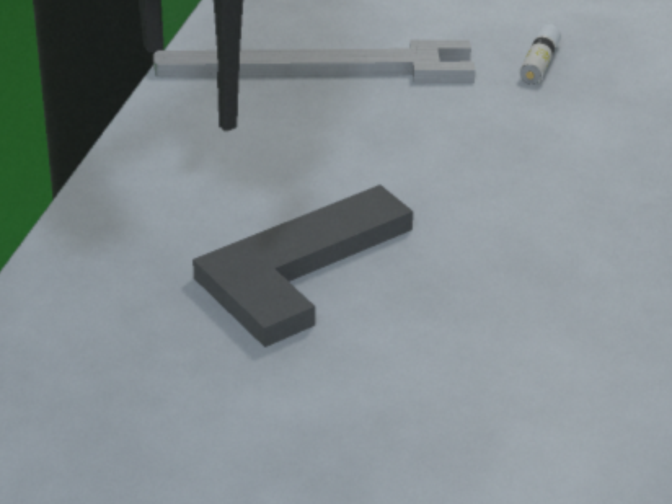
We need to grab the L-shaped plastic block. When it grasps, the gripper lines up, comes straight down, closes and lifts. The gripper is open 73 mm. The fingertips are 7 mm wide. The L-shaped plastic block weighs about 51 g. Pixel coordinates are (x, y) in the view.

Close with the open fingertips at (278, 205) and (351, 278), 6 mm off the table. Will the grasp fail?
No.
